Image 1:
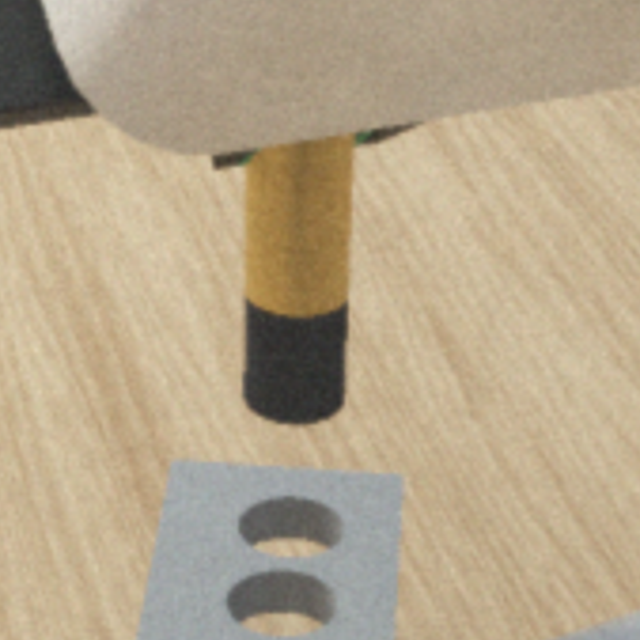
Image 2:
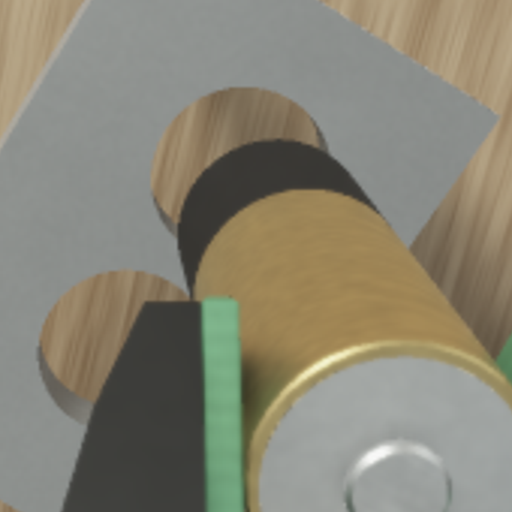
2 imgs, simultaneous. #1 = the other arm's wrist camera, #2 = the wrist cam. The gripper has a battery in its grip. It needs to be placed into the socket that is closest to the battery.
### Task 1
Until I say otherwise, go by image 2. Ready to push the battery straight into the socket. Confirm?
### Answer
Yes. It's lined up and straight, so guide it straight in.
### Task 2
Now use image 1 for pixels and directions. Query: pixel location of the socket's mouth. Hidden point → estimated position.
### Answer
(291, 526)
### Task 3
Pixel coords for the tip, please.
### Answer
(294, 400)
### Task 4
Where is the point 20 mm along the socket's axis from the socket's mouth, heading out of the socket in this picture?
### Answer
(293, 408)
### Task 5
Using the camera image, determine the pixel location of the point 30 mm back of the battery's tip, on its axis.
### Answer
(298, 204)
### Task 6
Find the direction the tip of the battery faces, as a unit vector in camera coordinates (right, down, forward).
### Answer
[-0.10, 0.76, 0.65]
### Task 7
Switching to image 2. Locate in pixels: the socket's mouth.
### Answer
(241, 177)
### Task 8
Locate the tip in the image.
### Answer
(272, 232)
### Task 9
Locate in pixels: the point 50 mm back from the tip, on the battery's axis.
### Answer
(394, 485)
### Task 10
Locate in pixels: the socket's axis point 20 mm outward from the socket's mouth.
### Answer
(266, 232)
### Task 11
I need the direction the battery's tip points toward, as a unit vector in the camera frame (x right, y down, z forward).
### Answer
[0.03, -0.33, 0.94]
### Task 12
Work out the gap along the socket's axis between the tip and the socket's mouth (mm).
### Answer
21.2 mm
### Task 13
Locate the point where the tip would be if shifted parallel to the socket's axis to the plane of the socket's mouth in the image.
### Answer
(244, 173)
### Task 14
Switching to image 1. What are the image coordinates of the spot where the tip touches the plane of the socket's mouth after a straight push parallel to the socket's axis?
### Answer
(292, 525)
